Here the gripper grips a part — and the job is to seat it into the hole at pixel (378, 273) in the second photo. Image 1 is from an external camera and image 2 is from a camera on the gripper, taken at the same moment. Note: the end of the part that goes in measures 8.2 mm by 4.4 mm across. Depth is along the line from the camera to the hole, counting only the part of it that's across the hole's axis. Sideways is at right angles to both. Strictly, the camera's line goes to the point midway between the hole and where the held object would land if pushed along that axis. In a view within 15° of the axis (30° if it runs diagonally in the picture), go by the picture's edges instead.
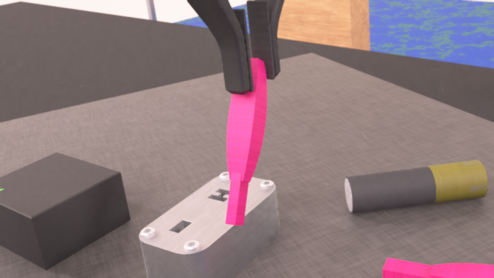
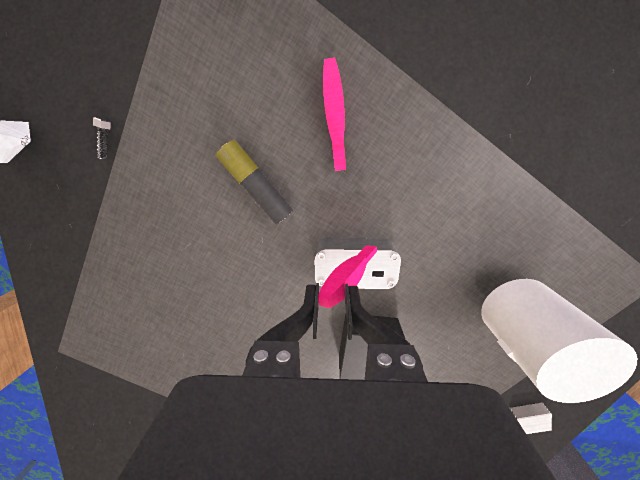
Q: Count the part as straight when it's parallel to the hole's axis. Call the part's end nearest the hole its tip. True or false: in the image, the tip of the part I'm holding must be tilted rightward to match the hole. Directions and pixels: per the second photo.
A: False
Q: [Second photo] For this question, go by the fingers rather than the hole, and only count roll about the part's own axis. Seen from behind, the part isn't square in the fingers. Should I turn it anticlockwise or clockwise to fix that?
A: clockwise
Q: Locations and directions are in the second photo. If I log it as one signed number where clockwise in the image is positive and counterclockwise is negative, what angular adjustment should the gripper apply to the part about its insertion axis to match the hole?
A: 9°
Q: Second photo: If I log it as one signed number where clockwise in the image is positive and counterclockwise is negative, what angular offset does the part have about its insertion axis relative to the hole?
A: -9°
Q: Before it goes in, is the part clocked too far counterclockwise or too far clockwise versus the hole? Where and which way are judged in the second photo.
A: counterclockwise
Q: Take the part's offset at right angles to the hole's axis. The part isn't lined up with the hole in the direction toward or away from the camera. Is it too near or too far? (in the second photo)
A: Too near
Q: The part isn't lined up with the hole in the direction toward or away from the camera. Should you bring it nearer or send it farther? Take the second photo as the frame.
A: Farther
